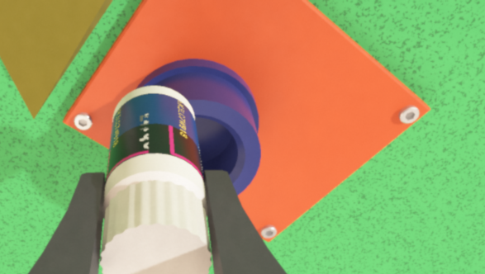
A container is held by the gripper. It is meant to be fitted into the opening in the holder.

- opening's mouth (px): (194, 159)
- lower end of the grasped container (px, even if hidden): (153, 119)
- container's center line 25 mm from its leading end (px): (154, 176)
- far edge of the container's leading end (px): (154, 146)
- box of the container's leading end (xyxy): [120, 89, 186, 146]
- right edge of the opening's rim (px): (238, 159)
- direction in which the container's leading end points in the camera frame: [-0.03, -0.65, 0.76]
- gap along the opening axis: 0.0088 m
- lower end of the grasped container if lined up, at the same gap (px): (195, 176)
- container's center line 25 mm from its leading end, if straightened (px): (150, 174)
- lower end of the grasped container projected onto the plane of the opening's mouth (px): (154, 103)

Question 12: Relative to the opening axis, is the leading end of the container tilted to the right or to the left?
left

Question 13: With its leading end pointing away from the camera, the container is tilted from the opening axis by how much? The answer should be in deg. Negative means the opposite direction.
-2

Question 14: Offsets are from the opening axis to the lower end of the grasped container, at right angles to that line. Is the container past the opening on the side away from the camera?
No

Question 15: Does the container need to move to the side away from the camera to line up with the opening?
Yes
